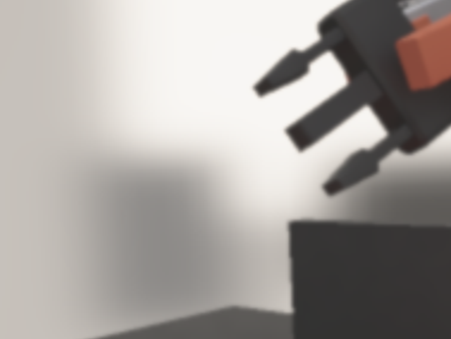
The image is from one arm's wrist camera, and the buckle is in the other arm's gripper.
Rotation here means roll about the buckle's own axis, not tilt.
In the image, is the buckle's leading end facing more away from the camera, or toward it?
Toward
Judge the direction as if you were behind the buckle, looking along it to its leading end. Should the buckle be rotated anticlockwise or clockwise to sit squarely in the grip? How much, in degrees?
Anticlockwise, 15.5 deg
